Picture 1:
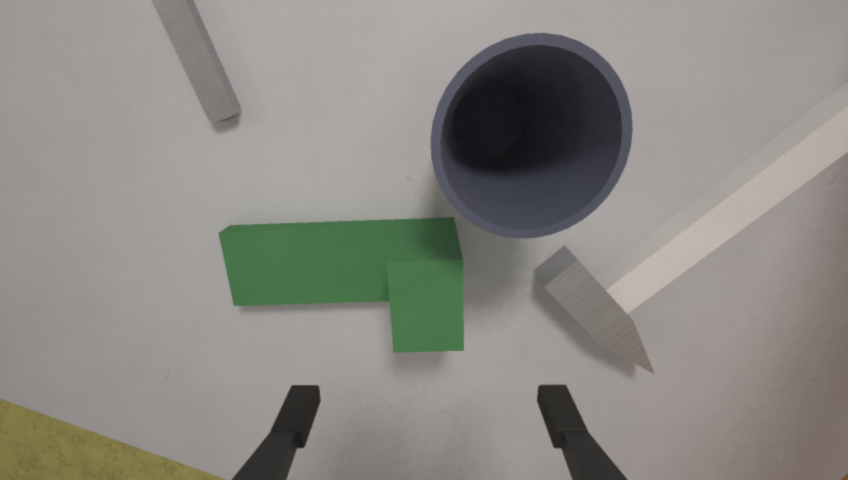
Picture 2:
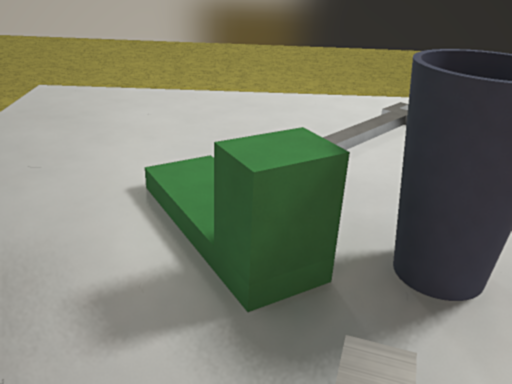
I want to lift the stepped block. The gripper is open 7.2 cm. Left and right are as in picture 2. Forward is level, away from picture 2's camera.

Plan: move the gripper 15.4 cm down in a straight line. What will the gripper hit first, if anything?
The stepped block
